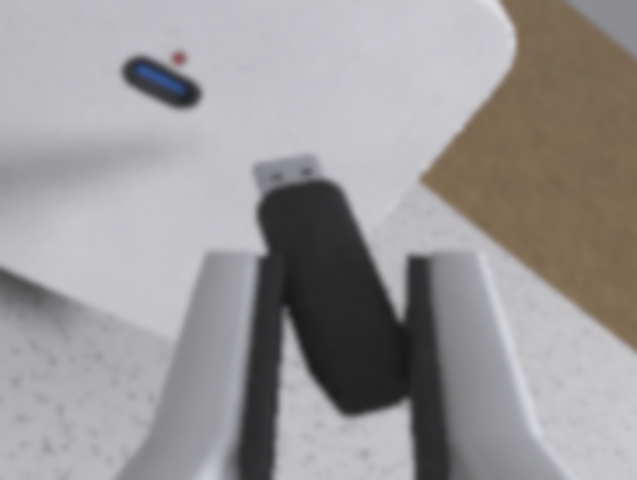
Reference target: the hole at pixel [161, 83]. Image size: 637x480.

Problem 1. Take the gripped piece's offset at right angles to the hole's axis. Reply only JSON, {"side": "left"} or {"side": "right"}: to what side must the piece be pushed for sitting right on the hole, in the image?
{"side": "left"}

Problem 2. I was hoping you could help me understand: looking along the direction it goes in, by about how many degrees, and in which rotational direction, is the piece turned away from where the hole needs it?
35° counterclockwise

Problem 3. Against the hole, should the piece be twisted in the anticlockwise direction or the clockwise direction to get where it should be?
clockwise

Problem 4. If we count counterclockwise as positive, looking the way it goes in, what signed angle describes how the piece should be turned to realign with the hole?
-35°

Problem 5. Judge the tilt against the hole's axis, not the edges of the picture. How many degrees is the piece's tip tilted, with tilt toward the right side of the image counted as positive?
-10°

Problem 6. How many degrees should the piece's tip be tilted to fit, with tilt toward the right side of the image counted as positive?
10°

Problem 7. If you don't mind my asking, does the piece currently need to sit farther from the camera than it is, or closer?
closer

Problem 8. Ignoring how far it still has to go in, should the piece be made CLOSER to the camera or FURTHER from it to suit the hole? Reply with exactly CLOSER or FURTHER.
CLOSER

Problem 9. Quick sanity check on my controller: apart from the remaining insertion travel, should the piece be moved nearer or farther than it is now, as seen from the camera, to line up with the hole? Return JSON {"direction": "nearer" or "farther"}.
{"direction": "nearer"}

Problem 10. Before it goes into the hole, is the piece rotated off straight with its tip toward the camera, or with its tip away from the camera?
It's rotated with its tip toward the camera.

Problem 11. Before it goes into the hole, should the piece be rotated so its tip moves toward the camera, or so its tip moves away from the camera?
It should be rotated so its tip moves away from the camera.
